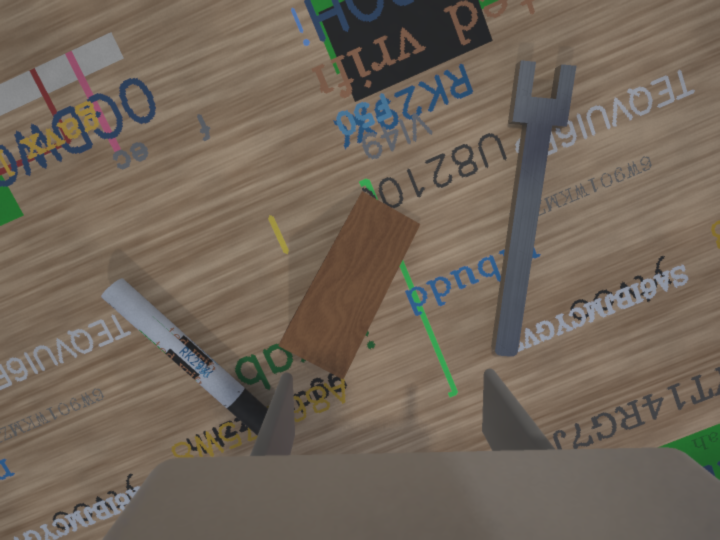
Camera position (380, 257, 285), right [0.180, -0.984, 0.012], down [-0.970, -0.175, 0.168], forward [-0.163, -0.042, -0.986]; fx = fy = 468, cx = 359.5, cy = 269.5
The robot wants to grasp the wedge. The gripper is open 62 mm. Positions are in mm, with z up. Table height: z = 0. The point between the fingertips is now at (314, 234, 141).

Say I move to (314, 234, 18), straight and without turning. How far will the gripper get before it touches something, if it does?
About 105 mm

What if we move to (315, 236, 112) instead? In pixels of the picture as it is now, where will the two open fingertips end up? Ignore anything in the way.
(298, 367) and (457, 364)

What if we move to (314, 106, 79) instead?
(579, 389) and (709, 387)

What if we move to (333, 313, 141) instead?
(53, 307) and (250, 303)

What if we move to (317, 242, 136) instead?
(273, 385) and (456, 382)
